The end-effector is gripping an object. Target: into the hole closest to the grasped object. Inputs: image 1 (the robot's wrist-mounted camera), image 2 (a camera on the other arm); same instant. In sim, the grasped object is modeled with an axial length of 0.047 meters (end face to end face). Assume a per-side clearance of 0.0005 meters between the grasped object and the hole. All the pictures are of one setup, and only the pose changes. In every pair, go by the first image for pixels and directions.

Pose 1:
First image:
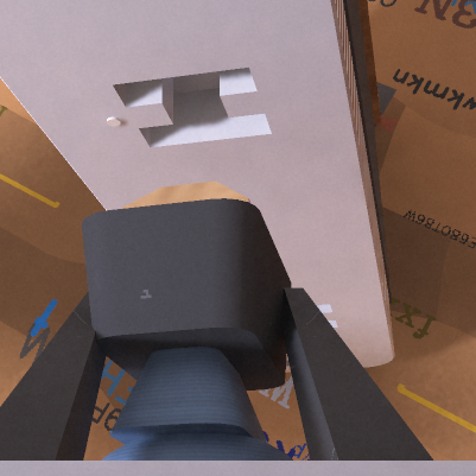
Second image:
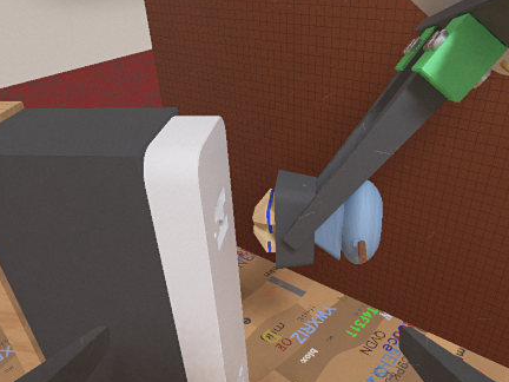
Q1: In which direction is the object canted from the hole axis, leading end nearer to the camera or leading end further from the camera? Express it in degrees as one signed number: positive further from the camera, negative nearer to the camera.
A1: 0
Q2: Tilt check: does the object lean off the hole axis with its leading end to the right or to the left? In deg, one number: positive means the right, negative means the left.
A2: -1

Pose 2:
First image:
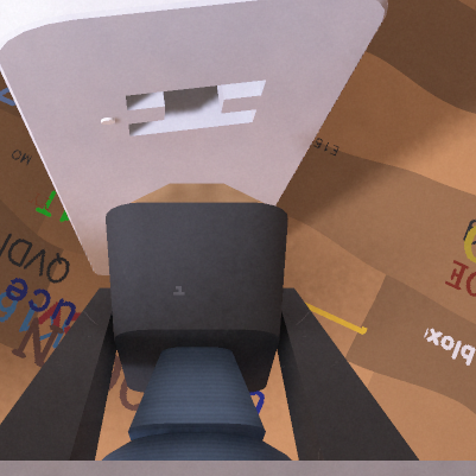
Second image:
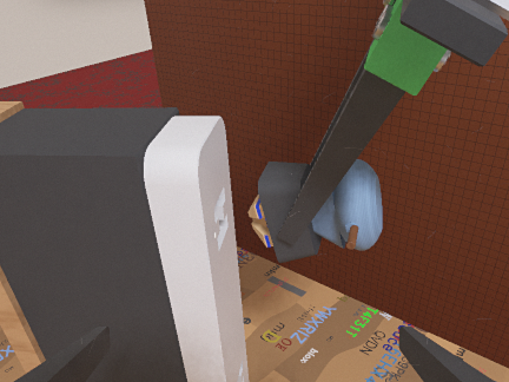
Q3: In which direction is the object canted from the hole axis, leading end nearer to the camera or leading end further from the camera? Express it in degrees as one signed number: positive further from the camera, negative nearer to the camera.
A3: 12
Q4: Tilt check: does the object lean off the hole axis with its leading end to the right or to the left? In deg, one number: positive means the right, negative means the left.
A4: 7

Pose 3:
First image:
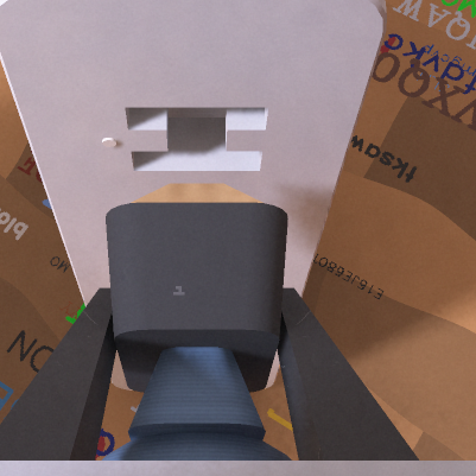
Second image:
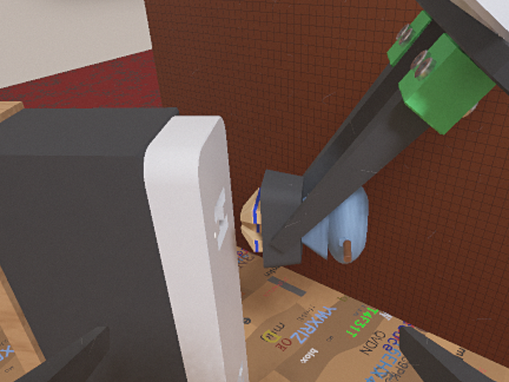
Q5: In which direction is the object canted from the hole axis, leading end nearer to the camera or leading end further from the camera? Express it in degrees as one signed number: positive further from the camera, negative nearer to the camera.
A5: 0
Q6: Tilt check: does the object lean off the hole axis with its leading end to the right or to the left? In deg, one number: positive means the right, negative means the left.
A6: 0

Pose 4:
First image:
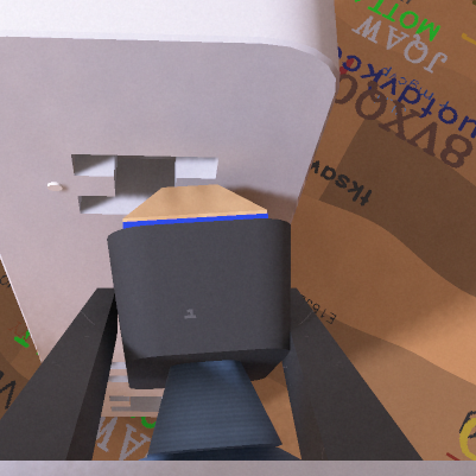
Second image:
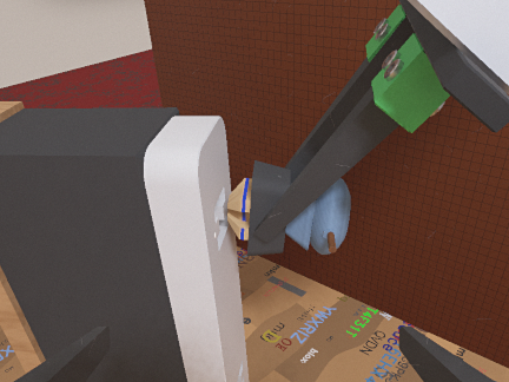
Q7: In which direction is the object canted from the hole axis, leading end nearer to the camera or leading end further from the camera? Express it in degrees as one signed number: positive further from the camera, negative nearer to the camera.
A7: -7
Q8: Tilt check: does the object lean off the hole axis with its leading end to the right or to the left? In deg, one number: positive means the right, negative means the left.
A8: -5

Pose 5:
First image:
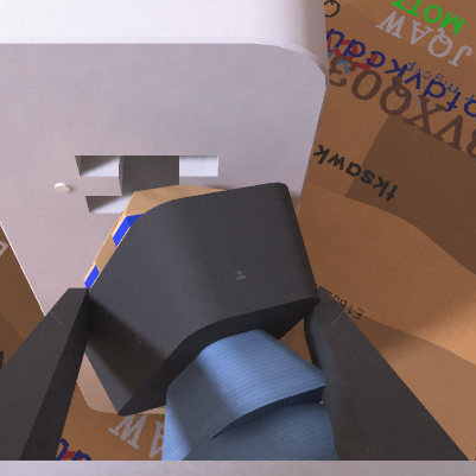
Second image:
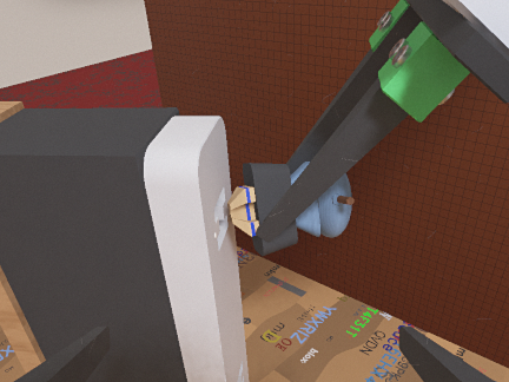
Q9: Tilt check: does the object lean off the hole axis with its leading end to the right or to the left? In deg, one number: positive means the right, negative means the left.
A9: -22

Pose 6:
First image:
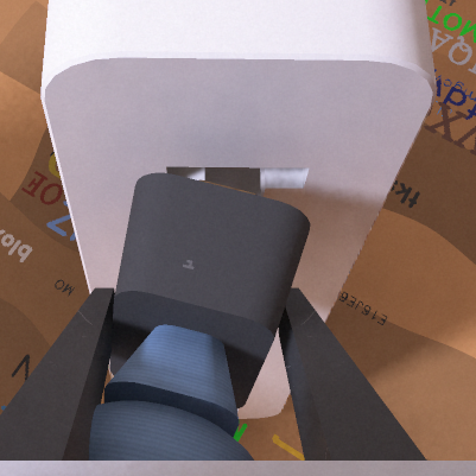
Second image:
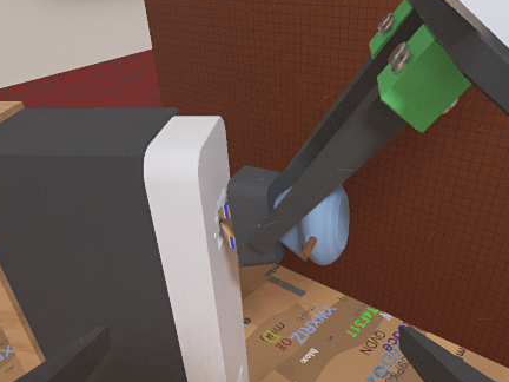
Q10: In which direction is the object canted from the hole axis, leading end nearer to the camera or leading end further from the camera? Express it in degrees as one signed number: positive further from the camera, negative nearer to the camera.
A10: 8
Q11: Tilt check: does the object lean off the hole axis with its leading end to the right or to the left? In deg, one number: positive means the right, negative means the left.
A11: 13
